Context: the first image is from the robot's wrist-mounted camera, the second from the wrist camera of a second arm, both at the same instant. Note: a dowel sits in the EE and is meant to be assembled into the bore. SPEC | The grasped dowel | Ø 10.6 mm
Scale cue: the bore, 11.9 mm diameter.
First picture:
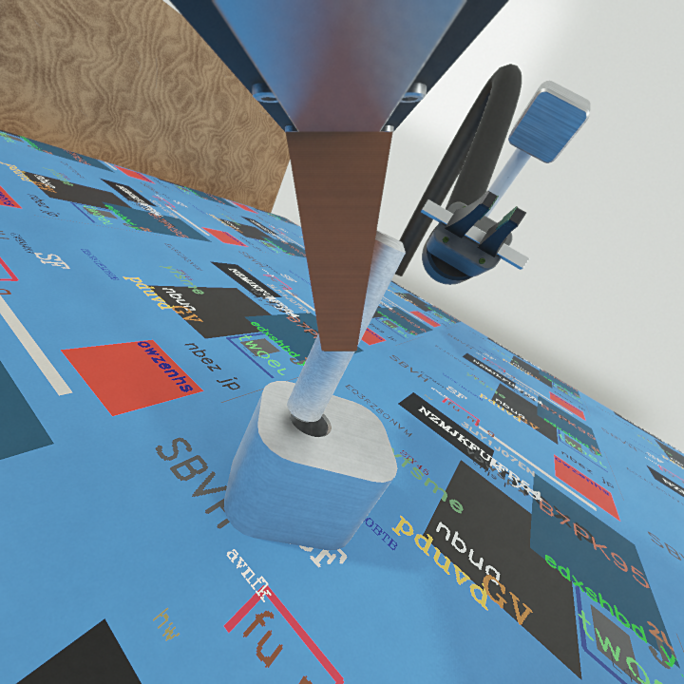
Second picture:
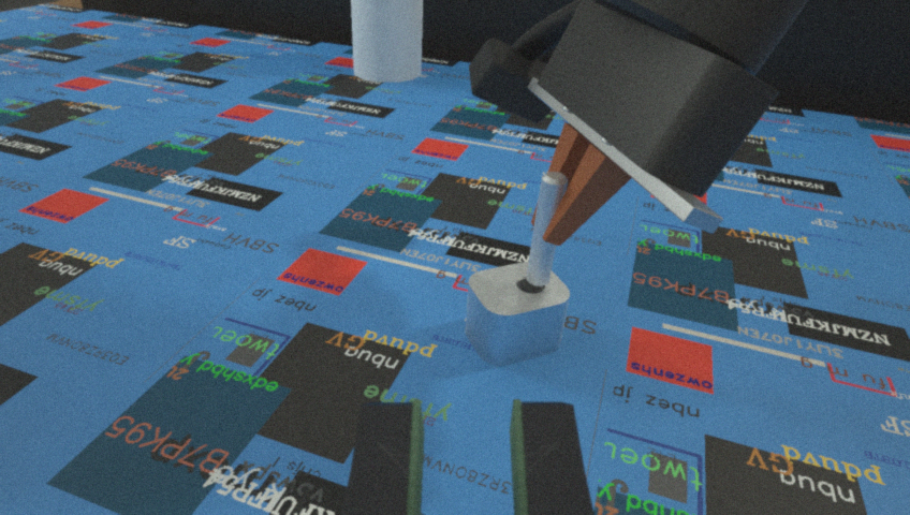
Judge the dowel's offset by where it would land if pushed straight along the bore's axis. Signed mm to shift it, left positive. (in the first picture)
-3 mm
